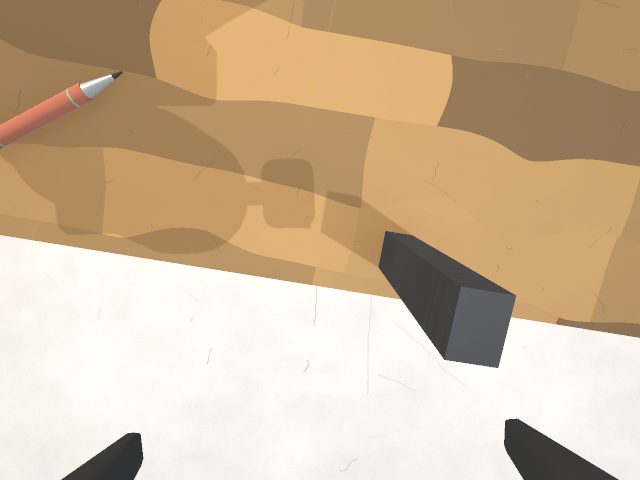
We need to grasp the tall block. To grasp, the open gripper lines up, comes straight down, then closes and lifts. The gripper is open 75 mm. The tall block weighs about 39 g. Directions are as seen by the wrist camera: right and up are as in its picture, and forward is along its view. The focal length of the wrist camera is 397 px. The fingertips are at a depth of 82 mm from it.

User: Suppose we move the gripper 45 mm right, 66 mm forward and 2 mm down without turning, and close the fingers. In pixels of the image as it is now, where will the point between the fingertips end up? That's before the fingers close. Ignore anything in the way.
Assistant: (442, 357)

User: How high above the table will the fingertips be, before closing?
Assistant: 90 mm

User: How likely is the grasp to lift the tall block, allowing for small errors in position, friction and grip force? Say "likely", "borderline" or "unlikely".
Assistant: unlikely

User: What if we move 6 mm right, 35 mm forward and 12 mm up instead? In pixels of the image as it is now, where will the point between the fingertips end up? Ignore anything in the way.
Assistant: (343, 339)

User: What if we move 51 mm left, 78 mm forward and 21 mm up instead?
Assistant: (195, 290)

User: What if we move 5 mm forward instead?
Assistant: (323, 428)

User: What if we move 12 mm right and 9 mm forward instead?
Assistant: (375, 420)
